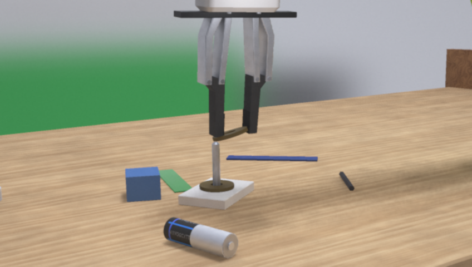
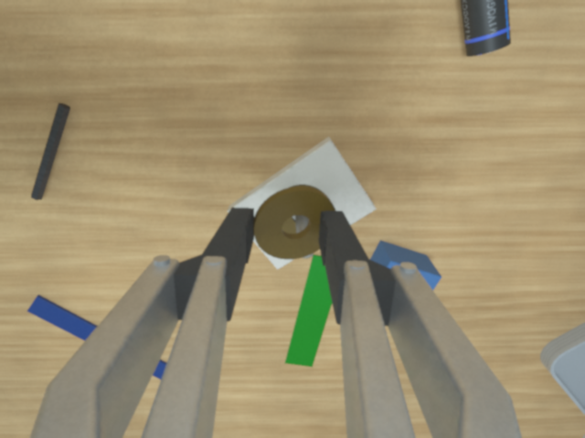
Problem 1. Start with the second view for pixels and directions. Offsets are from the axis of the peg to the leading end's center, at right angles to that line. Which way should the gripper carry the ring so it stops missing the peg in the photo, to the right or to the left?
It should carry it to the right.
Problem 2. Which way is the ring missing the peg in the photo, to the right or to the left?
It's missing it to the left.
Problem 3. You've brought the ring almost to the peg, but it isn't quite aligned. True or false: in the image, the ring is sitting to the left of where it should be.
True
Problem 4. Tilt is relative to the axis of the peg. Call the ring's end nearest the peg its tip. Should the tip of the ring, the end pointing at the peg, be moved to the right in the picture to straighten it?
Yes
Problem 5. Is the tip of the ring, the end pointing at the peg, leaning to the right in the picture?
No
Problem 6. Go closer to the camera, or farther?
Farther.
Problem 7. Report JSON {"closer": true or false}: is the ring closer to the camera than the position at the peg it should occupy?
{"closer": true}
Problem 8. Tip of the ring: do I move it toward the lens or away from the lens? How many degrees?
Away from the lens, 12°
